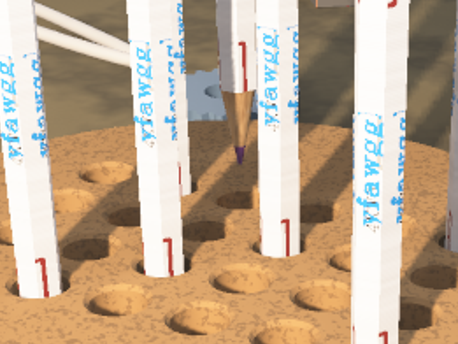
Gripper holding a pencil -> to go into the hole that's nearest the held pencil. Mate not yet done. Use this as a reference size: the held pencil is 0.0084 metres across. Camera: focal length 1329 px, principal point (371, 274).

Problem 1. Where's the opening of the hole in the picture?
(242, 197)

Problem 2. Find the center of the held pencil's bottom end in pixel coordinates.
(240, 163)

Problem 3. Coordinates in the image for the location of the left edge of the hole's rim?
(216, 198)

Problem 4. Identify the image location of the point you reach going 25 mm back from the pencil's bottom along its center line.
(236, 46)

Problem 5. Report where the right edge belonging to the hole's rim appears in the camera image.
(267, 197)

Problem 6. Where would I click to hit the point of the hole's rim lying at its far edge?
(241, 187)

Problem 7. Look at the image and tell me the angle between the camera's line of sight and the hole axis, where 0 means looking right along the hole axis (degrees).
66 degrees

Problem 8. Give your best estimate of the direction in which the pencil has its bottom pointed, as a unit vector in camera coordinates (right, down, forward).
[-0.02, 0.89, 0.46]

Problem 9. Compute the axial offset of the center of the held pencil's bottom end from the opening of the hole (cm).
0.75 cm

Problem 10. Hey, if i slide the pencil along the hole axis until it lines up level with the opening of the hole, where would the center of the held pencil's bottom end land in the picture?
(241, 196)

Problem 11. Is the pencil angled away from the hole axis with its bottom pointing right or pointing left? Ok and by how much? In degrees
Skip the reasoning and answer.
0 degrees

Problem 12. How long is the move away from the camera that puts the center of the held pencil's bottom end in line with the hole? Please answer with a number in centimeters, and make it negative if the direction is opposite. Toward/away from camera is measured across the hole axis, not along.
-0.04

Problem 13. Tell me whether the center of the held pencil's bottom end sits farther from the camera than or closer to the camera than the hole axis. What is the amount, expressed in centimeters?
Farther, 0.04 cm
